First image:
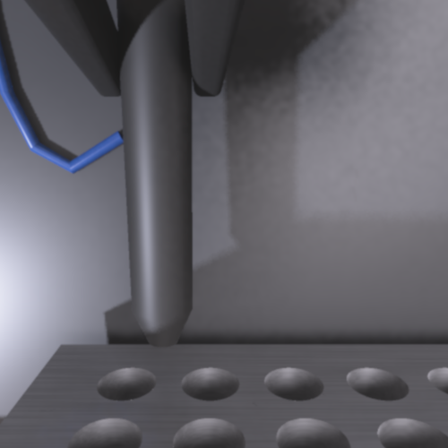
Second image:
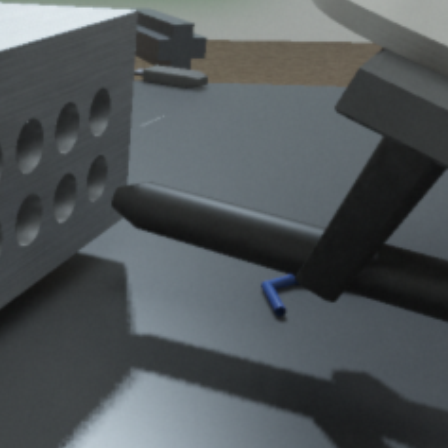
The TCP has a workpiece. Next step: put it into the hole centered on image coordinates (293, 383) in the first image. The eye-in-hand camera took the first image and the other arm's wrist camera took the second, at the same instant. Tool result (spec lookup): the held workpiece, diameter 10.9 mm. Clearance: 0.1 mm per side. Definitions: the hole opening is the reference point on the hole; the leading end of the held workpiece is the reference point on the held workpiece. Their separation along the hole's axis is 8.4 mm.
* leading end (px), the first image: (163, 341)
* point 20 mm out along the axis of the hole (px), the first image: (302, 284)
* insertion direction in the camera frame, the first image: [0.00, 0.93, 0.38]
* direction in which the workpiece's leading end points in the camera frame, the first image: [-0.02, 0.95, 0.30]
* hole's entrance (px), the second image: (29, 219)
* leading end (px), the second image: (117, 197)
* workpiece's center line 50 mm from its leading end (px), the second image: (356, 265)
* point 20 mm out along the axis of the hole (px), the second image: (119, 239)
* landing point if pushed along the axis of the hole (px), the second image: (83, 191)
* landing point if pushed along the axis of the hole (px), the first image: (165, 380)
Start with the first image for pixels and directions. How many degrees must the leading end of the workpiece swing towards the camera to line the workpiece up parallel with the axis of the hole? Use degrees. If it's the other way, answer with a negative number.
-5
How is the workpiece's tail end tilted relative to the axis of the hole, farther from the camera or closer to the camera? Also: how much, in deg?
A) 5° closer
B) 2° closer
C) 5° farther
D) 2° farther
C
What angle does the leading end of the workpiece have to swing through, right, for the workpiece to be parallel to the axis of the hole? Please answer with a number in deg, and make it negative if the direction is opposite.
1
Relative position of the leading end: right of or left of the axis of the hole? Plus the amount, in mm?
left, 24.7 mm
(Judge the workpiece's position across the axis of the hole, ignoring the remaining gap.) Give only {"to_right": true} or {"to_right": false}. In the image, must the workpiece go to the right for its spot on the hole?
{"to_right": true}
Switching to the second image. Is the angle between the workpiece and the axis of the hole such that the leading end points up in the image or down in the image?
up
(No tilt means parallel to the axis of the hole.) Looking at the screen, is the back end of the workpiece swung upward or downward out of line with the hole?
downward
